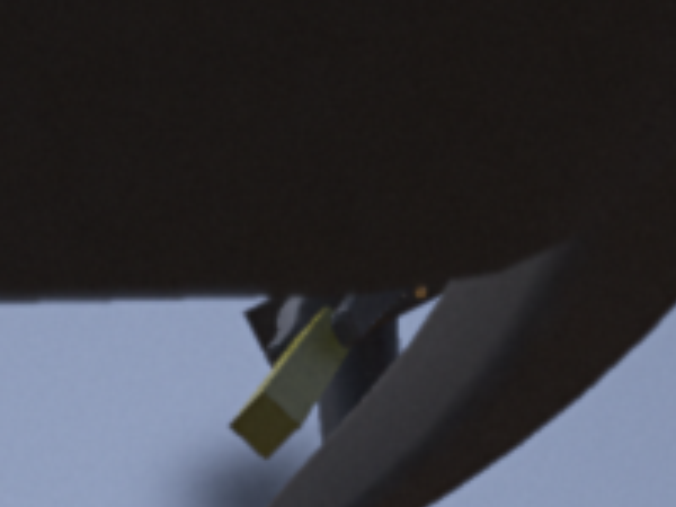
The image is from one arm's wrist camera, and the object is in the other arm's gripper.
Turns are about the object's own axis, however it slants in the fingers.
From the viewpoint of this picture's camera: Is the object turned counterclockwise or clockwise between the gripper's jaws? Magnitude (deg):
20° counterclockwise
